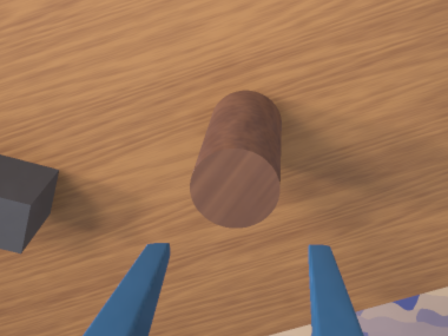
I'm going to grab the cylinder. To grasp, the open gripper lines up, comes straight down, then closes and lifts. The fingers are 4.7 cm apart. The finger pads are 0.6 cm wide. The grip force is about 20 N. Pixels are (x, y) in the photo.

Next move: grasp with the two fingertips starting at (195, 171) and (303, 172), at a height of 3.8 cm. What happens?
It's held firmly, and lifts cleanly.
